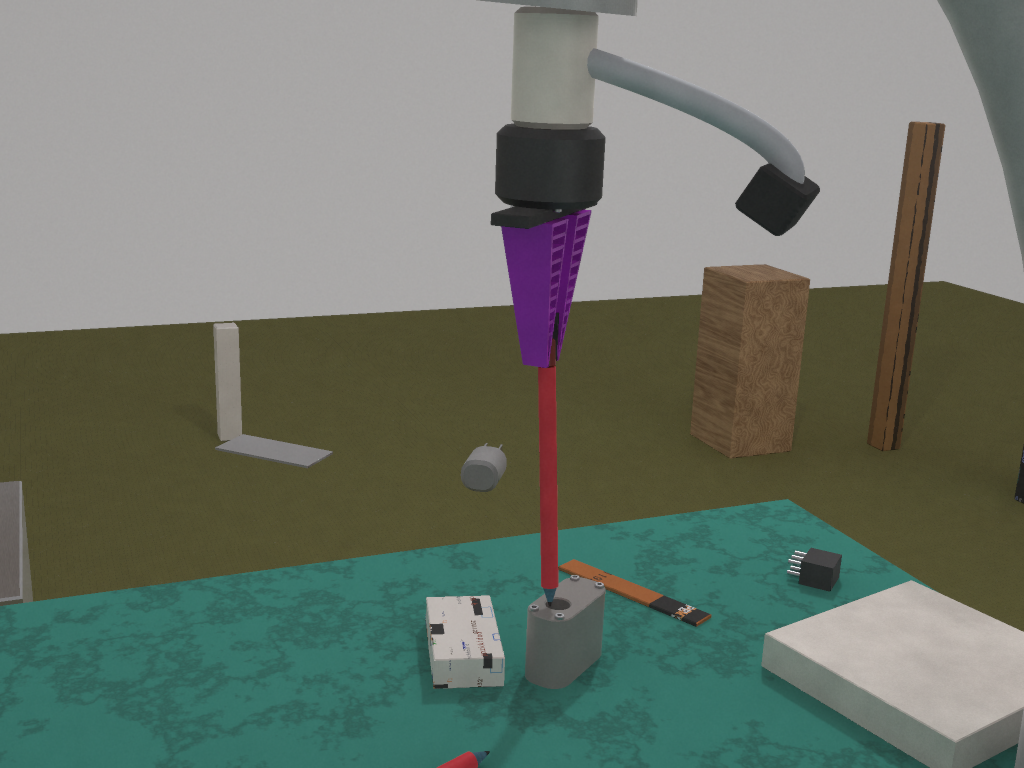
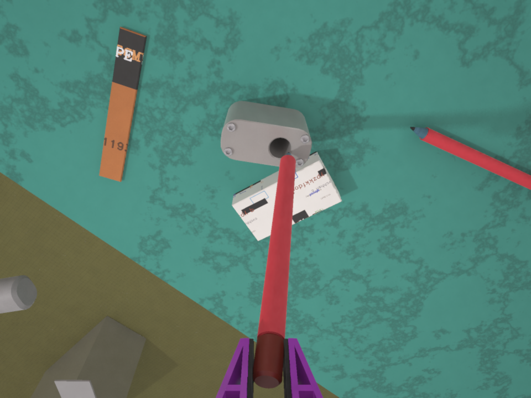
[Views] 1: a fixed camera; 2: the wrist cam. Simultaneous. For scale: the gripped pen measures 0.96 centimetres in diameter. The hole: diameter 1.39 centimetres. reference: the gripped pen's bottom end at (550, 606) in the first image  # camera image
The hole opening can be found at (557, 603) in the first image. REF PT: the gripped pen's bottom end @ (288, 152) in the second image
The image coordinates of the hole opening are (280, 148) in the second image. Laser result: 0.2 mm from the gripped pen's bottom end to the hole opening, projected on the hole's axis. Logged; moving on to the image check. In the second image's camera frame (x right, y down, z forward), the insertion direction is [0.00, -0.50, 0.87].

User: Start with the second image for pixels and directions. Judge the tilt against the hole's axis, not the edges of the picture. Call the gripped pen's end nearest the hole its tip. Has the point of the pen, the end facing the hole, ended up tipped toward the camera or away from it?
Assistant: Toward the camera
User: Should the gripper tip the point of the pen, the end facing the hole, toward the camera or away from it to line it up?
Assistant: Away from it
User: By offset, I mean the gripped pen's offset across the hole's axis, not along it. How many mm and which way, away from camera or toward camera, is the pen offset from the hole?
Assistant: 3.3 mm away from the camera.
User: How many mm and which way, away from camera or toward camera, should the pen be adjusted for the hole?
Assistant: 3.3 mm toward the camera.
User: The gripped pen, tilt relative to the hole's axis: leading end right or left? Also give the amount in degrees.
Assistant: Right, 6°
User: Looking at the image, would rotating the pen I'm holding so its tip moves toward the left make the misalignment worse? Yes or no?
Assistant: No
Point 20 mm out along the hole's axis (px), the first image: (559, 570)
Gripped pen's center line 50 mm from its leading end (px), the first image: (548, 519)
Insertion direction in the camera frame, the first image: [-0.03, 0.96, 0.29]
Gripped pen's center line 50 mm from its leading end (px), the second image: (284, 197)
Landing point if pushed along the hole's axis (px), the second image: (288, 152)
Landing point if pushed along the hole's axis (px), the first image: (550, 606)
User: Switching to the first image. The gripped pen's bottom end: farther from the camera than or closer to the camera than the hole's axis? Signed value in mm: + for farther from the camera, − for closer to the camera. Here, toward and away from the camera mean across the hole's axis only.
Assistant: -4.3
